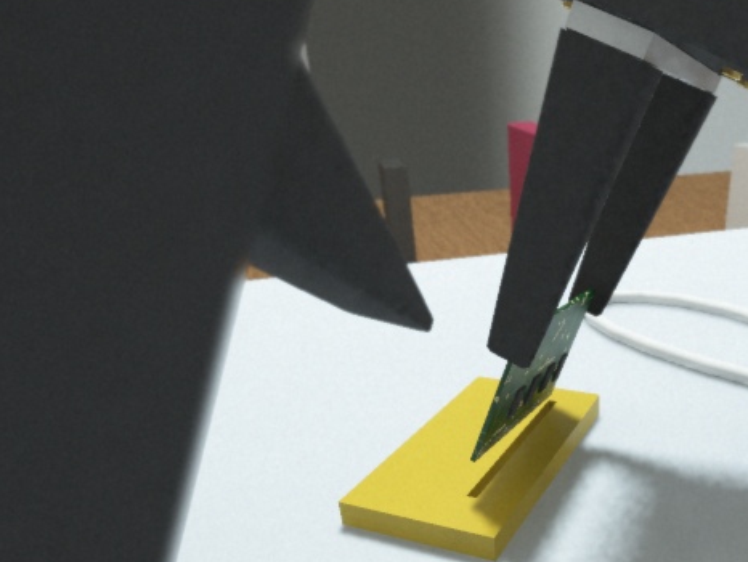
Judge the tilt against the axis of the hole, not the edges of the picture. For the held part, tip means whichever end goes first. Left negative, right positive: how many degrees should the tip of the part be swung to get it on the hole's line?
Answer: 21°

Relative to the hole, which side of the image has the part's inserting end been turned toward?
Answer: Left

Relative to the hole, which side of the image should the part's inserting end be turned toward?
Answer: Right
